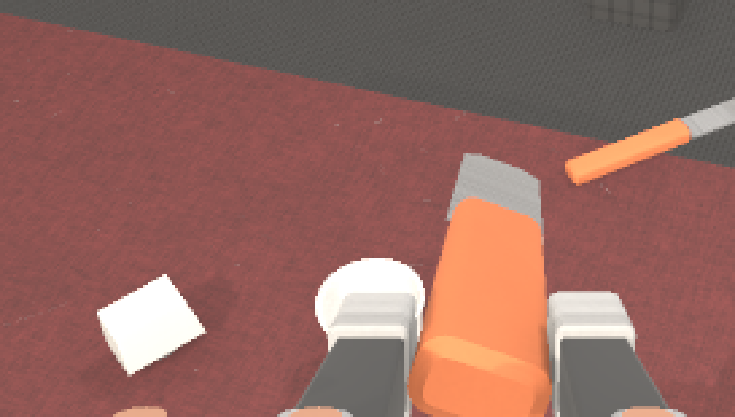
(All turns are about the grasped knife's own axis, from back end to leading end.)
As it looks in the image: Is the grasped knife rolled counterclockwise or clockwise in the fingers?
clockwise
